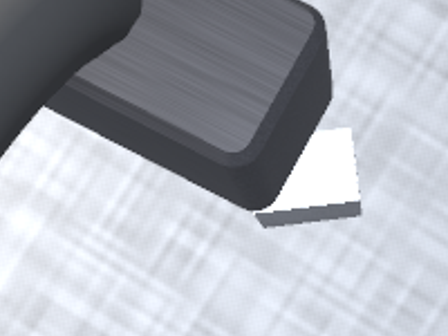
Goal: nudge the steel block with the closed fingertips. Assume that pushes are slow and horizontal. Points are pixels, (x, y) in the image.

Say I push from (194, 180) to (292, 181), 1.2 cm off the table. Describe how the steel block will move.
It slides along with almost no turn.
